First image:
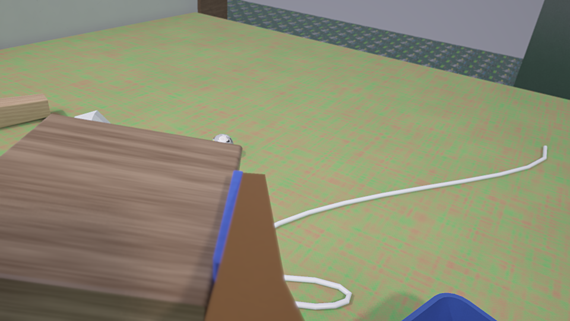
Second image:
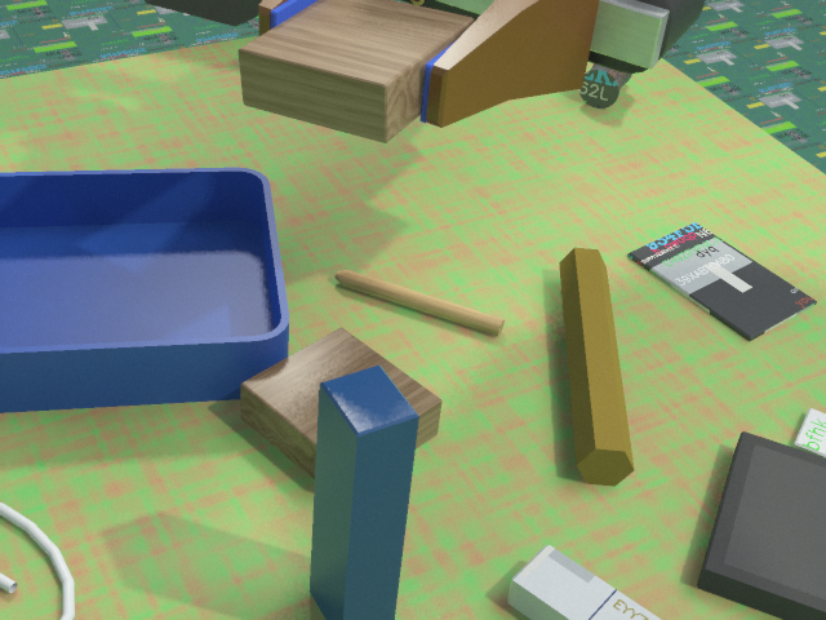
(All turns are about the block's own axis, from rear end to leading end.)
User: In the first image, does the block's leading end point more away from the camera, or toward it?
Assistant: away
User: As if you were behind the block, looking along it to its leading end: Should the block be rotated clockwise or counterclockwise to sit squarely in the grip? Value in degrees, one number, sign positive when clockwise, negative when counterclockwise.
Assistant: -5.8
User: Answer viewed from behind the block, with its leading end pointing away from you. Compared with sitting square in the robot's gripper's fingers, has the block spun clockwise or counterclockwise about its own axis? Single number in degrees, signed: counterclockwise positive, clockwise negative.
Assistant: -5.8
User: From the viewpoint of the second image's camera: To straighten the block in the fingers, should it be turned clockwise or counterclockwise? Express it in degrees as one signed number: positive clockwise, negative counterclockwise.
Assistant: 5.8
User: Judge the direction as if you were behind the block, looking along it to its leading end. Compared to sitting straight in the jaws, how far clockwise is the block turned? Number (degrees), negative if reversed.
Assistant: 5.8
